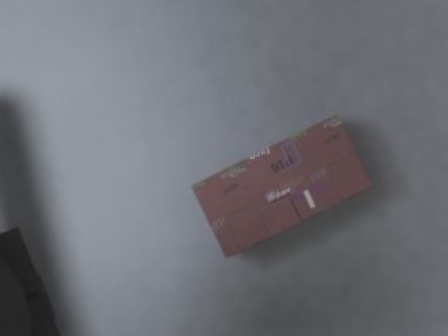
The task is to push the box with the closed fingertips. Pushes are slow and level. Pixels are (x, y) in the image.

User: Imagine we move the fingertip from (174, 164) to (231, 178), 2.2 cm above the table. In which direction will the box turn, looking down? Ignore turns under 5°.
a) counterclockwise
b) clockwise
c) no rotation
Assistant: a
